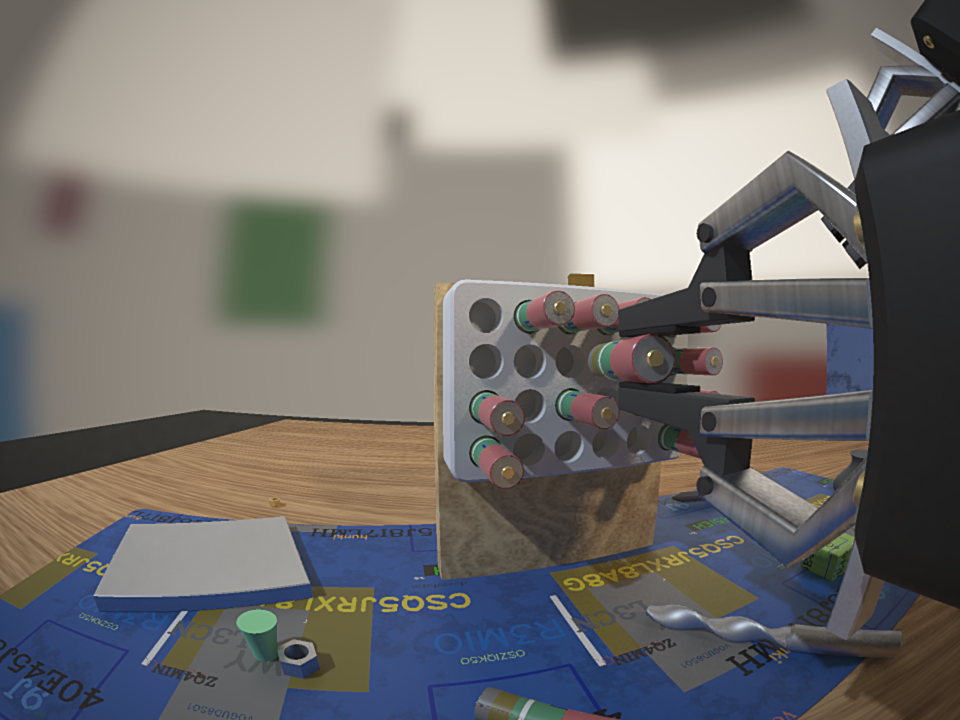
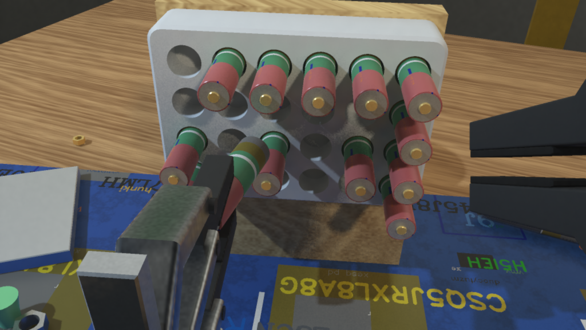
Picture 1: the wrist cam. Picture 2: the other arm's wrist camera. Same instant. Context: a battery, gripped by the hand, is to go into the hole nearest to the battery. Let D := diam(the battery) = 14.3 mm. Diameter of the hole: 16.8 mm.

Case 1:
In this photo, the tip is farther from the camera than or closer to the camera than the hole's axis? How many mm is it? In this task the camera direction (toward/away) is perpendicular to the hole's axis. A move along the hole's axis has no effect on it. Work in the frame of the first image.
Closer, 4 mm
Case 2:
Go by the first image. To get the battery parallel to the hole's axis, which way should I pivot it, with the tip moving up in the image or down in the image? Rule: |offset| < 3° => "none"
none
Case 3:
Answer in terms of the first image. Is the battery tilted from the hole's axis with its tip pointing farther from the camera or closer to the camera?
Farther
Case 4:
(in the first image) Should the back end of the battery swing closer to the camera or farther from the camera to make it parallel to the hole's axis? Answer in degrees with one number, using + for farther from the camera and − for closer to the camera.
13
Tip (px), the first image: [604, 361]
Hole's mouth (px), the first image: [570, 361]
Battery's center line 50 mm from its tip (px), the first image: [654, 358]
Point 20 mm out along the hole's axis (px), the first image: [589, 361]
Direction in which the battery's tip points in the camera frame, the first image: [0.02, 0.02, 1.00]
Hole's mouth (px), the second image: [274, 107]
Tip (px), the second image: [254, 150]
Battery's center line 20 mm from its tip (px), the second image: [236, 174]
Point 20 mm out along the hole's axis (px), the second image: [270, 127]
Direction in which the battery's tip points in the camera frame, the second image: [0.30, -0.51, 0.81]
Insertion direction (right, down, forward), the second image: [0.07, -0.55, 0.83]
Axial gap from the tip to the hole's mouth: 42 mm
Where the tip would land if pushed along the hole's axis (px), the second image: [265, 106]
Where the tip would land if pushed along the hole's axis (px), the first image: [562, 361]
